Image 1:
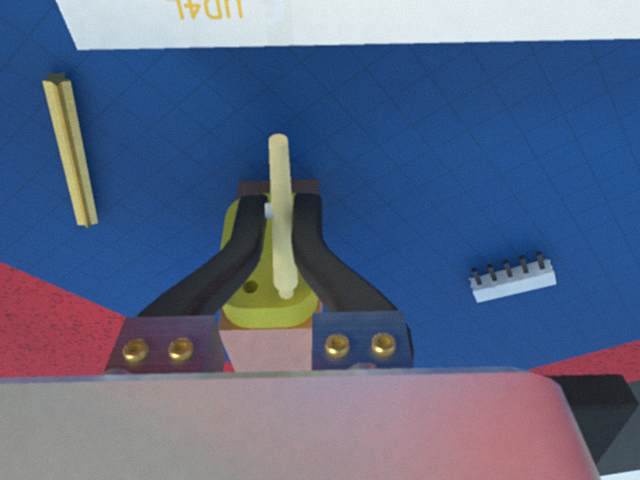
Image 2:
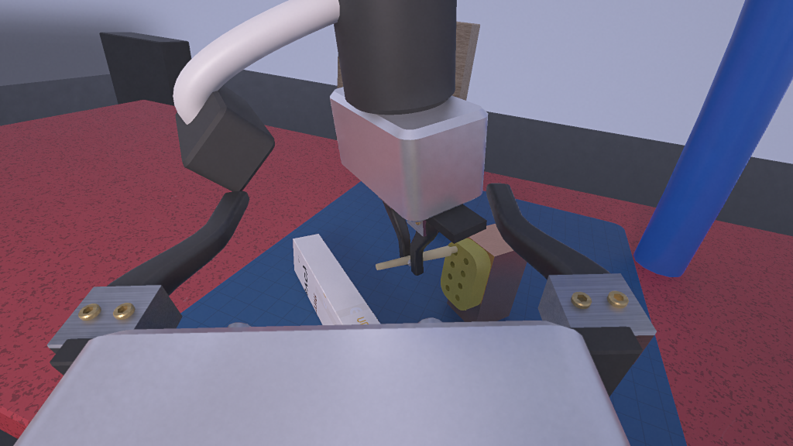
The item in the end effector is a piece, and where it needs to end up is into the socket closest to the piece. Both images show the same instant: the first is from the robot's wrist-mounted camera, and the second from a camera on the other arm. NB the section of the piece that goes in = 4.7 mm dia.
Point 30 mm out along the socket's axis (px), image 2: [420, 262]
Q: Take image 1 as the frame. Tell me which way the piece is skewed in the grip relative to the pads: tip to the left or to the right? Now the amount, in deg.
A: Left, 4°
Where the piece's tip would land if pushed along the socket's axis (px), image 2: [456, 249]
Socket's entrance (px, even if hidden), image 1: [287, 285]
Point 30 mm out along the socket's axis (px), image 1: [277, 226]
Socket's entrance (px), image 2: [455, 252]
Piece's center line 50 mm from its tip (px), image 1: [280, 179]
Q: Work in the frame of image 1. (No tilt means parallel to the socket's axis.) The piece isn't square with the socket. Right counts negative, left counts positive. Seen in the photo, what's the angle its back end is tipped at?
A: -4°
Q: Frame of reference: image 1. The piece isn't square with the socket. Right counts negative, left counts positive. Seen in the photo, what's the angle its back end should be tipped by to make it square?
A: 4°
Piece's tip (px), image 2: [455, 249]
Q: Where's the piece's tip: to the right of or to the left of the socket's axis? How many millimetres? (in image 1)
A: Left, 0.7 mm
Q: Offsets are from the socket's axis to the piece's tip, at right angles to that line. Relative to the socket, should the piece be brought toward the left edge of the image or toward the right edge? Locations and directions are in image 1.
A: It should be brought toward the right edge.
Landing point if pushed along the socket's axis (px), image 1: [286, 293]
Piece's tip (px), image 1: [286, 292]
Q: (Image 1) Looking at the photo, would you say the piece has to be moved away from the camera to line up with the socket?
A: Yes
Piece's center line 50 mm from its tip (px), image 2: [393, 263]
